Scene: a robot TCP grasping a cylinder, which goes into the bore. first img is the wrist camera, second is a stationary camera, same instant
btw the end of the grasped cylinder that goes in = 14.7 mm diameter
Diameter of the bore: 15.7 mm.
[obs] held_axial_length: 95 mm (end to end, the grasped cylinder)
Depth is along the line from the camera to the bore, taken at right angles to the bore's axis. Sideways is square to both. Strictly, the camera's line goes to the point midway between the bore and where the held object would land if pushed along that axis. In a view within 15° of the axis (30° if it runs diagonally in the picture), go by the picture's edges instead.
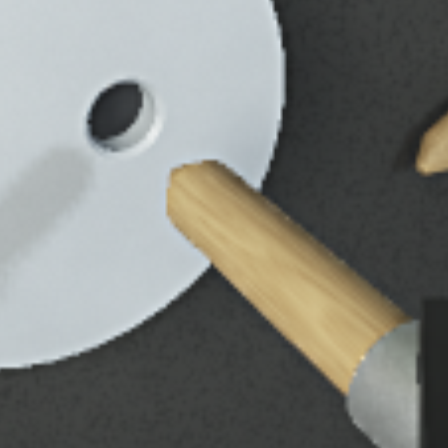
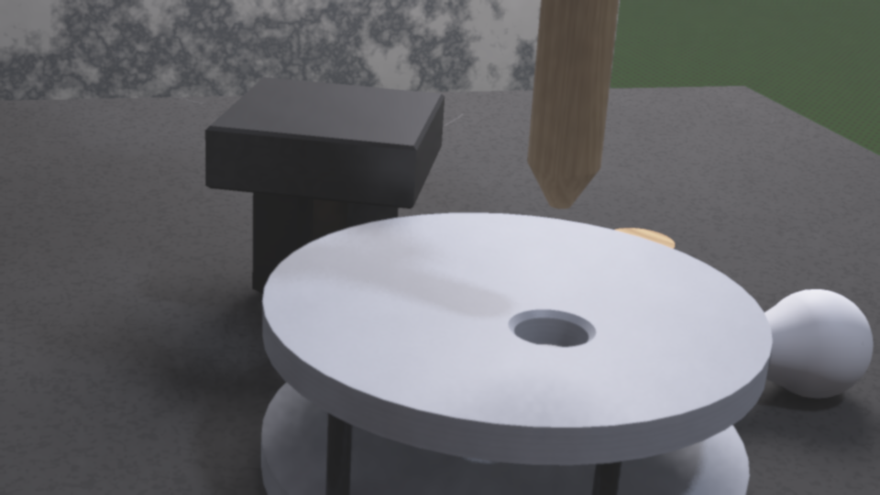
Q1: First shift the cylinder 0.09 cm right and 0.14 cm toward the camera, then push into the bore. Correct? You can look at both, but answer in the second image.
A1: Yes. It's already straight, so go ahead.
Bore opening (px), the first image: [125, 119]
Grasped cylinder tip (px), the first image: [178, 176]
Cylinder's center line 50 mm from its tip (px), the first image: [332, 315]
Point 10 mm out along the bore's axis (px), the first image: [147, 138]
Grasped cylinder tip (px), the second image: [559, 205]
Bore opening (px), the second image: [552, 327]
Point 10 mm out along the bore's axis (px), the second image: [556, 283]
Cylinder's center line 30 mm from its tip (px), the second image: [574, 58]
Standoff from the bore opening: 2.65 cm
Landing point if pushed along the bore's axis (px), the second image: [547, 324]
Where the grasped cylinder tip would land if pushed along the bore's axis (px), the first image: [118, 121]
